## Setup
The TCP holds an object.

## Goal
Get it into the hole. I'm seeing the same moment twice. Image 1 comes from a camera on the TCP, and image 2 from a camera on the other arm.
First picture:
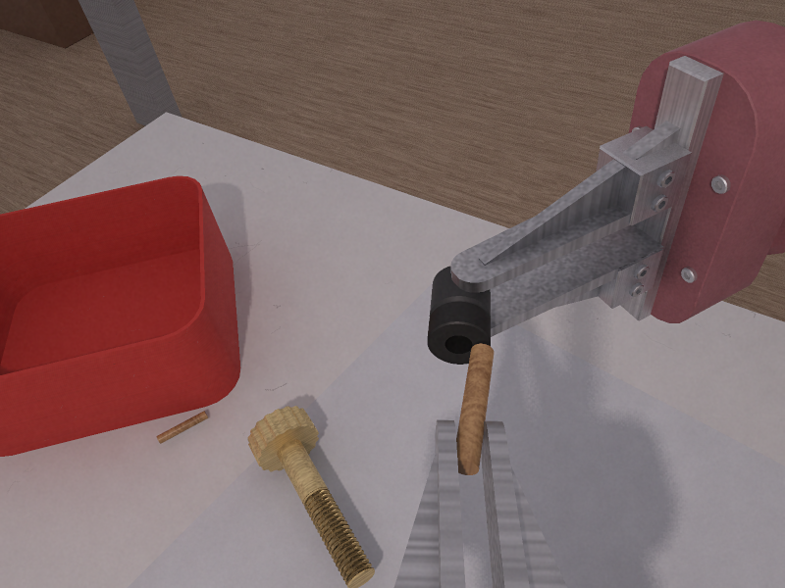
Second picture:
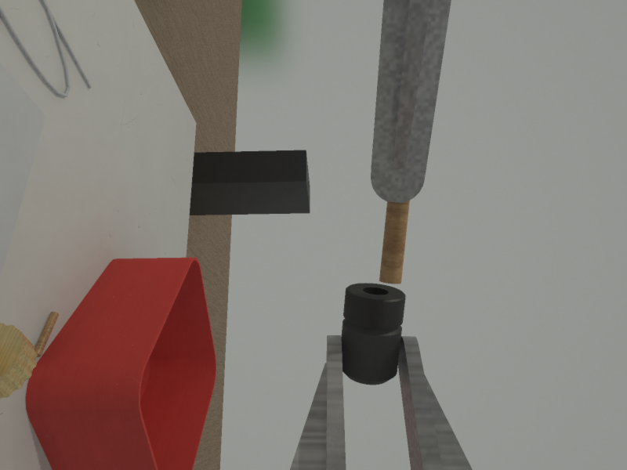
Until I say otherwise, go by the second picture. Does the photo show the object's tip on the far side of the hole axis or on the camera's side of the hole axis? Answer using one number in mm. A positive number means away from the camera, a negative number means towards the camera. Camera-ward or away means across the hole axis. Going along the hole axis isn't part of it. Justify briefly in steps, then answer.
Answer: The second picture: tip at [390, 281], hole at [375, 291]
The first picture: tip at [482, 351], hole at [458, 344]
Let g be the gap along the axis, d the offset away from the second picture's camera, and s the offset to the right in the second picture
s ≈ 3.5 mm
In the second picture it looks 2.7 mm out along the axis: 0.96 g + 0.27 d = 2.7
In the first picture it looks 5.8 mm across the axis (right is positive): -0.99 d + 0.1 s = 5.8
Solving: g = 4.4 mm, d = -5.5 mm
Answer: -5.5

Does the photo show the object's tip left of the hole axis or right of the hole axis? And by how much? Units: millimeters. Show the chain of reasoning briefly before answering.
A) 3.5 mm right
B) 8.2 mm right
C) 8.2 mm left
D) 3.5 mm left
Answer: Tip at [390, 281], hole at [375, 291]
Gap along the axis ≈ 4.4 mm
Pushed straight in, it lands at [388, 298]
Its miss has a component of 13.5 px right
Scale that way ≈ 3.86 px/mm
Offset = 13.5 / 3.86 = 3.5 mm
Answer: A
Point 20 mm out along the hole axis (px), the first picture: [455, 409]
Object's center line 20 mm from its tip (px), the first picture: [472, 418]
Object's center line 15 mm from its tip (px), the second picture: [396, 223]
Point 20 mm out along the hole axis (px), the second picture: [383, 217]
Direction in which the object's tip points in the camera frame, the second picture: [-0.09, 0.99, 0.07]
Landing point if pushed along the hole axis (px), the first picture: [482, 338]

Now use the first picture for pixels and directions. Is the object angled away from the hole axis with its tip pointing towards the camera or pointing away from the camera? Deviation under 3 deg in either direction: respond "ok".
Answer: ok
